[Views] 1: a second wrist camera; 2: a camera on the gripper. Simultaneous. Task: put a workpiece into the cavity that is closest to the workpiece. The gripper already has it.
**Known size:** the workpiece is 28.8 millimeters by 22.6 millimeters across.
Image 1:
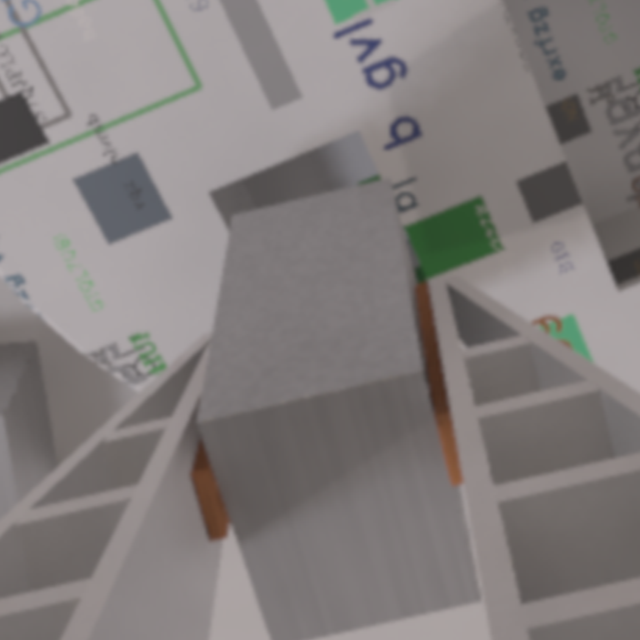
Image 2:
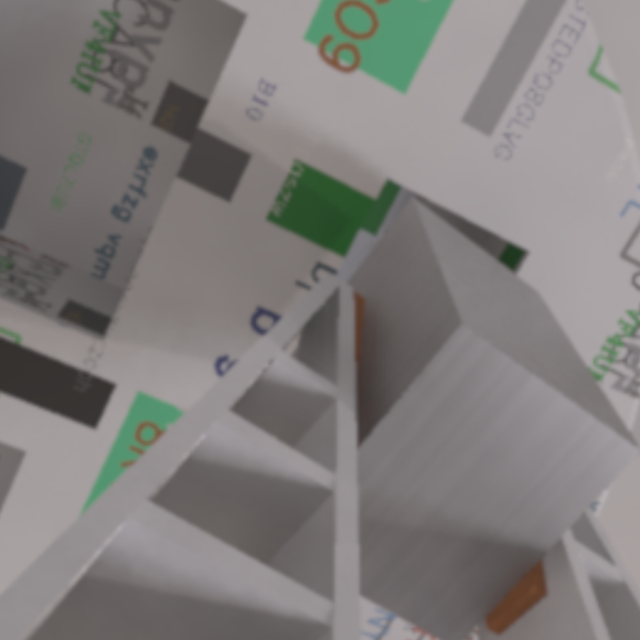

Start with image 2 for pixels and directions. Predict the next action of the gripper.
Roll the workpiece 9° counterclockwise, as seen from its rear end. Move the workpiece 1 mm to the far side. Then guide it straight in.
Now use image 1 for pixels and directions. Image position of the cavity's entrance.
[324, 246]
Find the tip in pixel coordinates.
[335, 286]
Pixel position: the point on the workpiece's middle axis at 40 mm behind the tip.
[343, 473]
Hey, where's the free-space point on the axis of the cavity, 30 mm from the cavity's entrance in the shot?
[326, 356]
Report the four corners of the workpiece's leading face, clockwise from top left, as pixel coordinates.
[232, 215], [390, 177], [434, 353], [284, 388]
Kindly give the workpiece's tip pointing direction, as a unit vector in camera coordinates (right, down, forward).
[-0.04, -0.29, 0.96]
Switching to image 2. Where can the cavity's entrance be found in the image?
[411, 303]
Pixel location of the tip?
[412, 324]
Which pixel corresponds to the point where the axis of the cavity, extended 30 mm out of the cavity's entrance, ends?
[433, 385]
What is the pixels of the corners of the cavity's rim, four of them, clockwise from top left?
[387, 177], [530, 251], [432, 415], [294, 353]
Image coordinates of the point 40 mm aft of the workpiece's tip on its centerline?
[450, 467]
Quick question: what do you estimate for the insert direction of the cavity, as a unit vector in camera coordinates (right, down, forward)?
[-0.10, -0.41, 0.91]
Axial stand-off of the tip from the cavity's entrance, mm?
12 mm
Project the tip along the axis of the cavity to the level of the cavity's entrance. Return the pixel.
[405, 296]
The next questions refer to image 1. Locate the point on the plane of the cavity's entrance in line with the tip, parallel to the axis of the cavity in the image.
[334, 246]
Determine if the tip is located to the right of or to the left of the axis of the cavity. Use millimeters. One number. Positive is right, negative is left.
+2
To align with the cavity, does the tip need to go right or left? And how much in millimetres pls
Left, 2 mm
